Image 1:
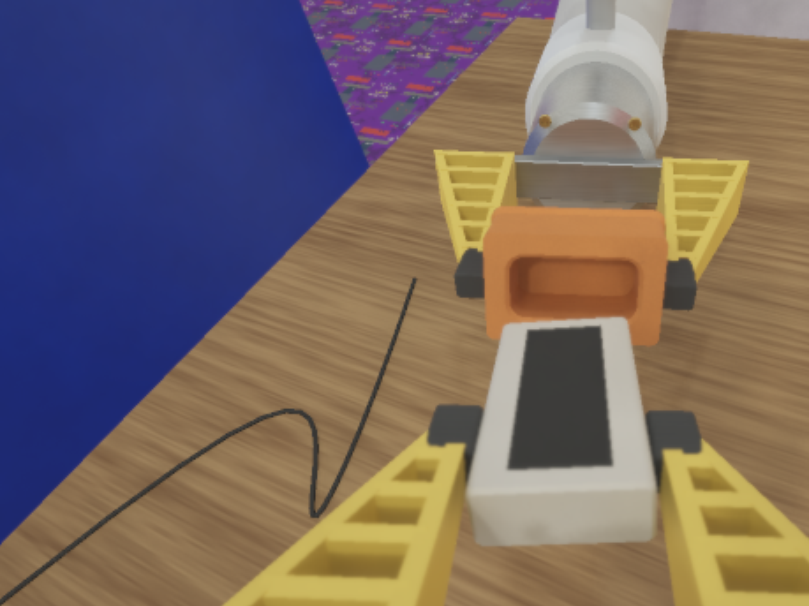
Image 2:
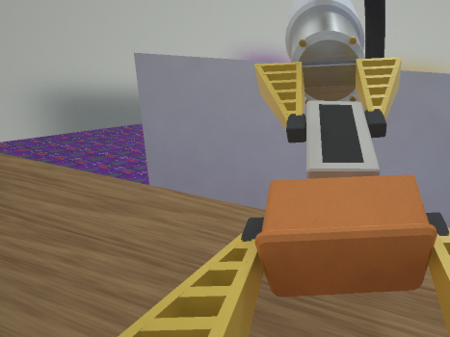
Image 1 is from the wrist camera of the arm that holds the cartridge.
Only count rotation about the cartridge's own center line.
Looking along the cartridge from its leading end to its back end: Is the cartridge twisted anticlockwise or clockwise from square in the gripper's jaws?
Clockwise
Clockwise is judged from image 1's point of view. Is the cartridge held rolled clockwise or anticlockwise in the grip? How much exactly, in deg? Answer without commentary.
Anticlockwise, 5°
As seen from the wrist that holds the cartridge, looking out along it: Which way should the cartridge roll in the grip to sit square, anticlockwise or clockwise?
Clockwise
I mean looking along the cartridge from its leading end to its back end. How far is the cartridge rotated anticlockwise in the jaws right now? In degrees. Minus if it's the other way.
-5
